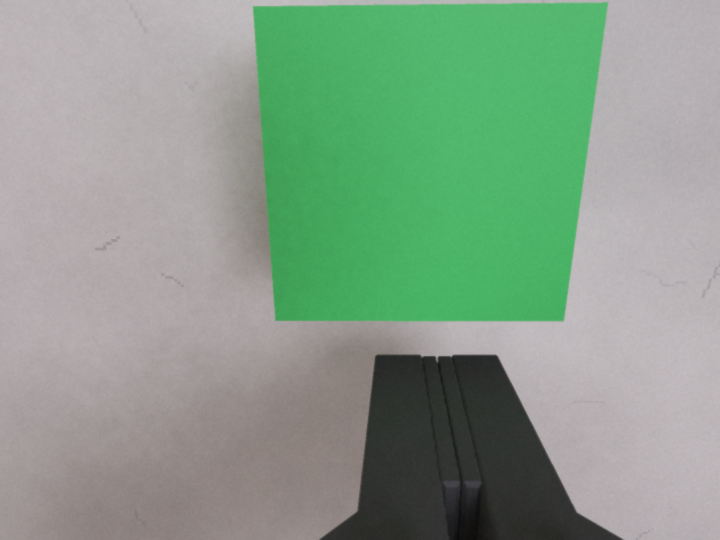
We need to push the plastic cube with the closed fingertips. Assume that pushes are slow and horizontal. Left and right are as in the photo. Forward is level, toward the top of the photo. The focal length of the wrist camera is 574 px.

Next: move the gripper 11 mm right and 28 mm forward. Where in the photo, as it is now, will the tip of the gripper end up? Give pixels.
(520, 248)

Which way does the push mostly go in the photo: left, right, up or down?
up

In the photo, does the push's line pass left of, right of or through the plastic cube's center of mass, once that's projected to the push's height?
Right of it

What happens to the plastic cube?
It slides, and turns counterclockwise by about 15° (seen from above).

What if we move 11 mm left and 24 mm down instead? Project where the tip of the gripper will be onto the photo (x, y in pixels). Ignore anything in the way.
(369, 333)

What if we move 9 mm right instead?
(489, 404)
